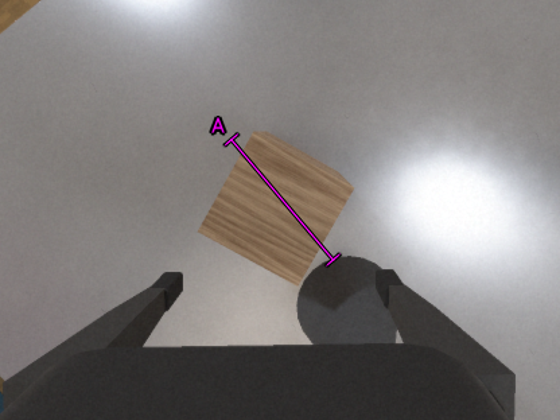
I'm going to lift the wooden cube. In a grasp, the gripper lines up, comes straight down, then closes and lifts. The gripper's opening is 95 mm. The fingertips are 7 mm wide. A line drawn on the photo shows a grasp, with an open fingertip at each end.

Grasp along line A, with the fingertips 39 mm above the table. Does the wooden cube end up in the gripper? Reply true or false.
true
